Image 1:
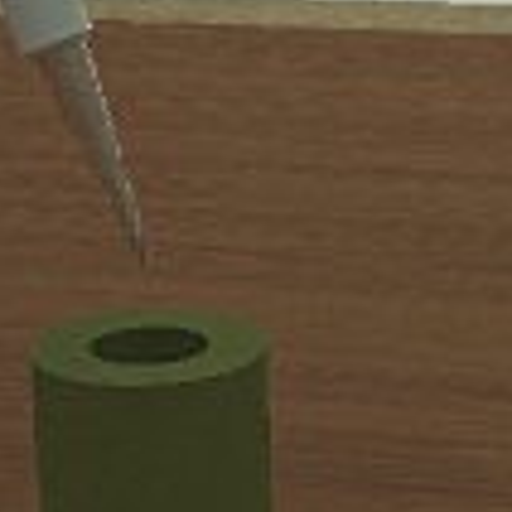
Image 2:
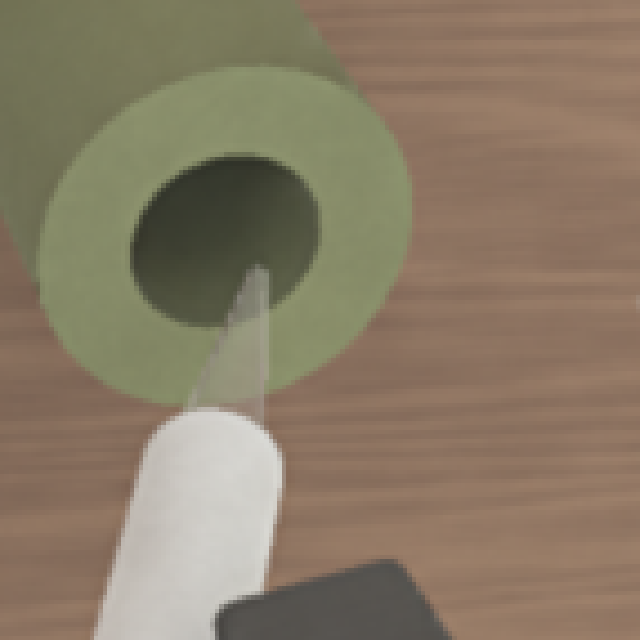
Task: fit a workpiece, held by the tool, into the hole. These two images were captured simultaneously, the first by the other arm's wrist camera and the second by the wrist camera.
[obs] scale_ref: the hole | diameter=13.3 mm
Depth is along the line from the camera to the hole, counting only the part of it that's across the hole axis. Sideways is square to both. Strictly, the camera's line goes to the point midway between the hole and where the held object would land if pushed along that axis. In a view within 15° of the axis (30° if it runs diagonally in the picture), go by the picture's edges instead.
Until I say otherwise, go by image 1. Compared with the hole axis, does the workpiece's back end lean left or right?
Left
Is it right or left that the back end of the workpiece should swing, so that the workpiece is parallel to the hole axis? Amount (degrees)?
Right, 19 degrees
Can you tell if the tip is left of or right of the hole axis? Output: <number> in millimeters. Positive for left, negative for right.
0
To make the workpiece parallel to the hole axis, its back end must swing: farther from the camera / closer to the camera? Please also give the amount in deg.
Closer, 9 degrees
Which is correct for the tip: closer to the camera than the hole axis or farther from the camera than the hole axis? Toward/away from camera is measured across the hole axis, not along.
Farther
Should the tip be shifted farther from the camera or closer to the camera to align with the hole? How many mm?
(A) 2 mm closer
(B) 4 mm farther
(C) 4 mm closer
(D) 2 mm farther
A
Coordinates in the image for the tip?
(148, 264)
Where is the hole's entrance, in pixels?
(148, 345)
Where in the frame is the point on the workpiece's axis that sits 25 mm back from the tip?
(60, 50)
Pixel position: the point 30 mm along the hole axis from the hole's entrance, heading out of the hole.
(136, 76)
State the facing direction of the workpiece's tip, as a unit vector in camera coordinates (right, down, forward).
[0.36, 0.92, 0.18]
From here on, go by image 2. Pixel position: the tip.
(257, 274)
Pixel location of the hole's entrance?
(225, 242)
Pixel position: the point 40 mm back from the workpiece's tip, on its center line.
(183, 596)
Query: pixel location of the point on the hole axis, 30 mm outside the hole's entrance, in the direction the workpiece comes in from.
(357, 473)
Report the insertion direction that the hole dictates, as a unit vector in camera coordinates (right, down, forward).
[-0.09, -0.57, 0.82]
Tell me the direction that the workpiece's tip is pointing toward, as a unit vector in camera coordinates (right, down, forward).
[0.28, -0.53, 0.80]
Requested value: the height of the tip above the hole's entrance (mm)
9 mm
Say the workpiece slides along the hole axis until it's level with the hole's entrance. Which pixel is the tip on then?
(223, 215)
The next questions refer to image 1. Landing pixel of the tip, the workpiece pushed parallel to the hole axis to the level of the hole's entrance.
(152, 339)
